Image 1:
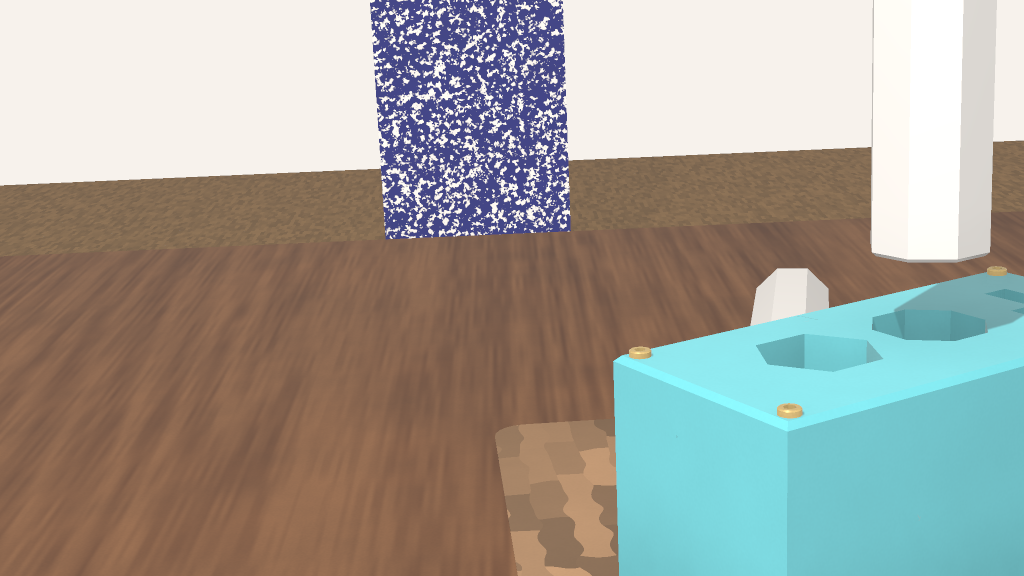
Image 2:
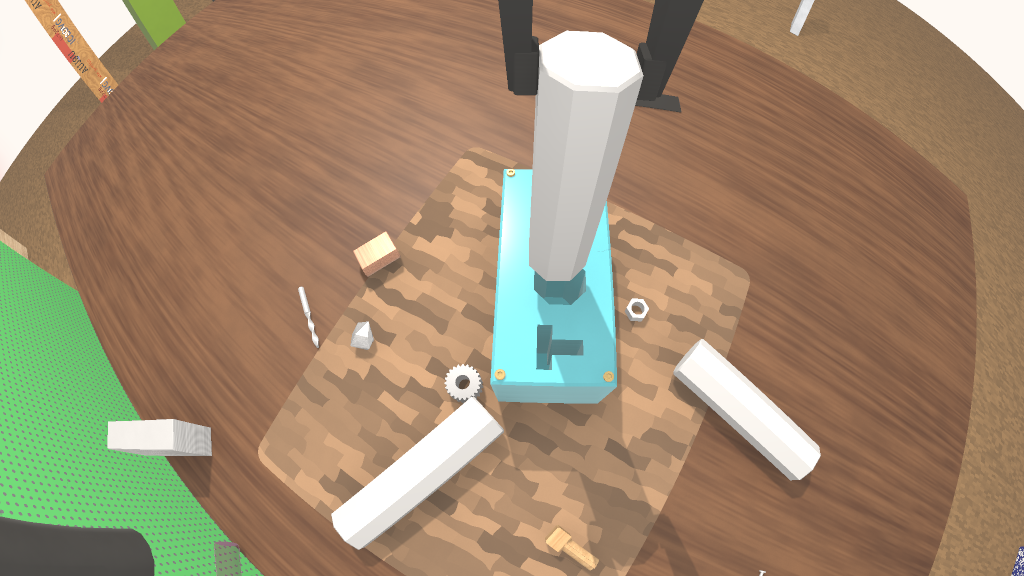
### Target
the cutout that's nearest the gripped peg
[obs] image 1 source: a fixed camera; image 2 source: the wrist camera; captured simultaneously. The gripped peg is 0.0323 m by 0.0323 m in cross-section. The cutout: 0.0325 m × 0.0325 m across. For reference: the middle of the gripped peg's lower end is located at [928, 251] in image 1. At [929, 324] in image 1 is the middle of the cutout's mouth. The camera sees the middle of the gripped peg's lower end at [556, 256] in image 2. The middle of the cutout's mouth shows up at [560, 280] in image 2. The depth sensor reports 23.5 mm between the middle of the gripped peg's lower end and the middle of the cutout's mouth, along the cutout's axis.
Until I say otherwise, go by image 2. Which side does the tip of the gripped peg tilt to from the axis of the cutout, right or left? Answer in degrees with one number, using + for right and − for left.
-1.3

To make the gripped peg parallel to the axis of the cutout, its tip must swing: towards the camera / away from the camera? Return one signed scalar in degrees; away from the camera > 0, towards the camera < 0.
-0.4

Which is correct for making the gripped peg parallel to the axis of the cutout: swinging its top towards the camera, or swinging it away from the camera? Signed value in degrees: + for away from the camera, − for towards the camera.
0.4

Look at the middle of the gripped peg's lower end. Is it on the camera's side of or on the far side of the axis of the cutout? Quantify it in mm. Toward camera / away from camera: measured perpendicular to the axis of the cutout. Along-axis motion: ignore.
4.0 mm to the far side

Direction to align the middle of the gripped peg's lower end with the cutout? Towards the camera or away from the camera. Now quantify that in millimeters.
4.0 mm towards
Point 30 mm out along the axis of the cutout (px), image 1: [931, 224]
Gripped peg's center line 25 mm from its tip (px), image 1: [930, 165]
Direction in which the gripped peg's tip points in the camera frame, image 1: [0.04, 0.97, 0.23]
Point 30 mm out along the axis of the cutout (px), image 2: [563, 258]
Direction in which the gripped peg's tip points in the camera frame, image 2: [0.01, 0.40, 0.91]
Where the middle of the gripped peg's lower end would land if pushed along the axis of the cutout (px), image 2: [554, 273]
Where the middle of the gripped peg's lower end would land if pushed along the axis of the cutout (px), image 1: [926, 330]
